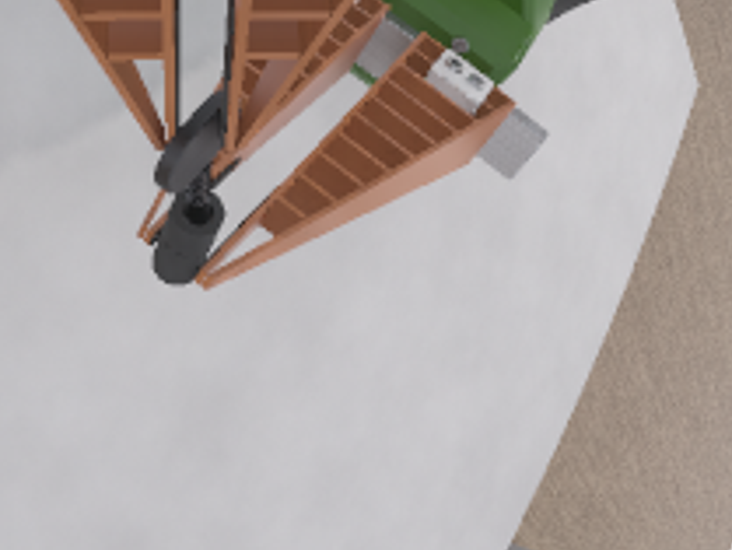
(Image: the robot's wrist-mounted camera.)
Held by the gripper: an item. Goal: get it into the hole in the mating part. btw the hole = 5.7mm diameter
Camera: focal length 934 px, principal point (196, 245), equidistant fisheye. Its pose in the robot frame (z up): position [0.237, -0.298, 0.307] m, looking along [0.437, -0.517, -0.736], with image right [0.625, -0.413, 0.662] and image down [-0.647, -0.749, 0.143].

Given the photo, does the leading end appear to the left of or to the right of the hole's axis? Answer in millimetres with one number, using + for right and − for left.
-1.2
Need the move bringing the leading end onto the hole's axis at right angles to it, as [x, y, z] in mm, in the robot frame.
[-0.9, -1.2, 1.1]
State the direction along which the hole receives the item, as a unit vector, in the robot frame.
[0.00, -0.70, -0.72]
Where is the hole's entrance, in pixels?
(198, 211)
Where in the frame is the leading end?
(197, 195)
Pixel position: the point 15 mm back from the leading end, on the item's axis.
(198, 153)
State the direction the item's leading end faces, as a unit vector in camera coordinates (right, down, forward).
[-0.01, 0.43, 0.90]
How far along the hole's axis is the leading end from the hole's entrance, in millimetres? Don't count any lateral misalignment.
2.9 mm
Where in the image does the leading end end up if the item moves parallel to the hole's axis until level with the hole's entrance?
(194, 202)
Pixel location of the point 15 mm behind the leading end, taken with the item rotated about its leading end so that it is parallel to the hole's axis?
(214, 154)
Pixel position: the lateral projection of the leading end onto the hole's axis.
(201, 203)
